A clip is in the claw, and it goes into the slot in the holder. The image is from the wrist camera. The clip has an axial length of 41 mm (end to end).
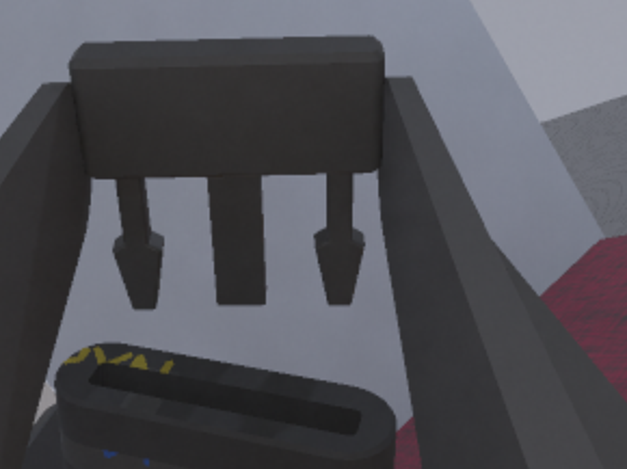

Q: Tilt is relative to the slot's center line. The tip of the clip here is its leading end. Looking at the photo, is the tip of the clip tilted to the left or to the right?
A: To the right.
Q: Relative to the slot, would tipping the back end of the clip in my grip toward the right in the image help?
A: Yes
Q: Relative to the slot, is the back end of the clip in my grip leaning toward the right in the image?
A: No
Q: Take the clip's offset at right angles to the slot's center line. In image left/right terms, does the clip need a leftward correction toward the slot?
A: Yes
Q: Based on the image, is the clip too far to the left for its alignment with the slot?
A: No
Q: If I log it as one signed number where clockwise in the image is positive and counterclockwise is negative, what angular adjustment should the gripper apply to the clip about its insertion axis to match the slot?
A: 15°
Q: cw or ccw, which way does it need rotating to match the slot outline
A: cw
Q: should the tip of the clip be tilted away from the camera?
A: no
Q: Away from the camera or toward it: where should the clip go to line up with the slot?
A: Toward it
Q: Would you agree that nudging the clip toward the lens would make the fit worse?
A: No
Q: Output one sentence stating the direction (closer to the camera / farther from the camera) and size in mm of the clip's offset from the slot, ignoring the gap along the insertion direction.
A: The clip is 18.1 mm farther from the camera.
